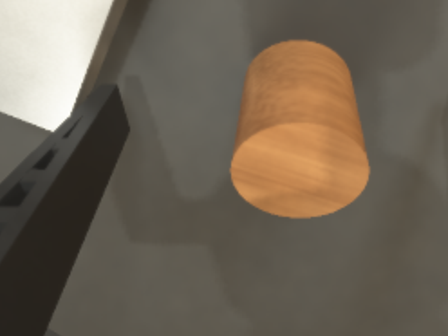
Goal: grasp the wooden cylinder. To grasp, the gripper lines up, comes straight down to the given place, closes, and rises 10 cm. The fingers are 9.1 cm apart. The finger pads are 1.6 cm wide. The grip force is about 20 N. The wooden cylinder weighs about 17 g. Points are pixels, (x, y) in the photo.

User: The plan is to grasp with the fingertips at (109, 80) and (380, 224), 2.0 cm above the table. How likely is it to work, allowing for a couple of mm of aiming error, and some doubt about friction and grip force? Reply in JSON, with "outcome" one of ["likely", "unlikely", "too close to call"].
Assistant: {"outcome": "too close to call"}
